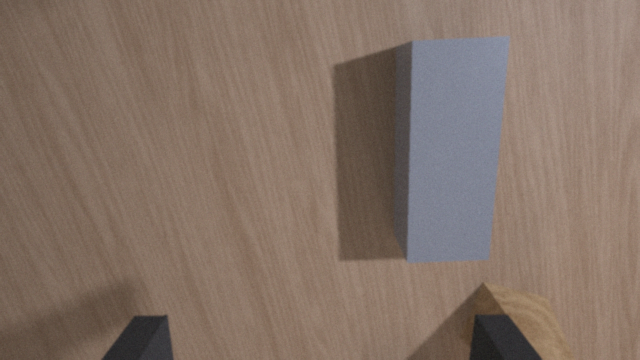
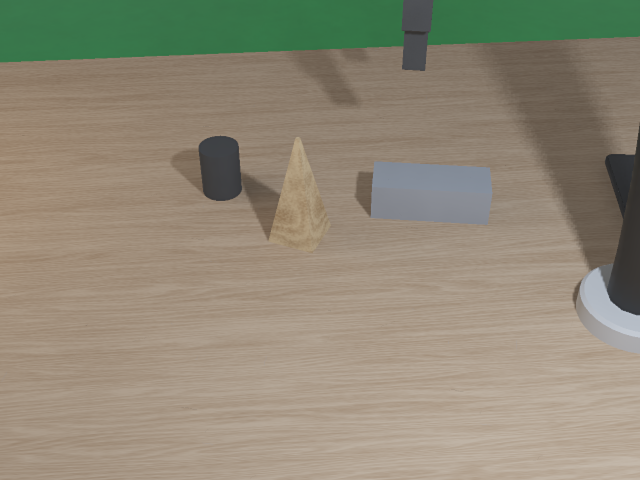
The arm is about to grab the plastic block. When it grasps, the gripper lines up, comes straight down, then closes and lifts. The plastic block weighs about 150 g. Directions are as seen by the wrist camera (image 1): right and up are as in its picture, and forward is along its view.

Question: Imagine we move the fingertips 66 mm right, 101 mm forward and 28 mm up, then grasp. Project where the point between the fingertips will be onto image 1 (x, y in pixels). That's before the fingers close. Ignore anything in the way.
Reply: (447, 206)

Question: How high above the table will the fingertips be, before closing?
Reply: 29 mm

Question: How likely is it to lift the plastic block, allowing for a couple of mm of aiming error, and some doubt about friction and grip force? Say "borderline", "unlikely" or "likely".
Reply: likely

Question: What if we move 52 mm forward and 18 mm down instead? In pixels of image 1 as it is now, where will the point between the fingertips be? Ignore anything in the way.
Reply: (320, 334)

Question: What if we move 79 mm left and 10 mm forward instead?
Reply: (34, 331)

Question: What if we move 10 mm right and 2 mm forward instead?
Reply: (361, 343)

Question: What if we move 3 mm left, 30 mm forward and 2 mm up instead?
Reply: (311, 299)

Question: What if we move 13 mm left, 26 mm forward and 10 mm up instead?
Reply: (280, 281)

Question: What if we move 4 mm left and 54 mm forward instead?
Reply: (310, 285)

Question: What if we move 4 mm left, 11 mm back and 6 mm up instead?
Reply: (304, 345)

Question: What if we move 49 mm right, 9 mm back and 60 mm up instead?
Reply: (543, 96)
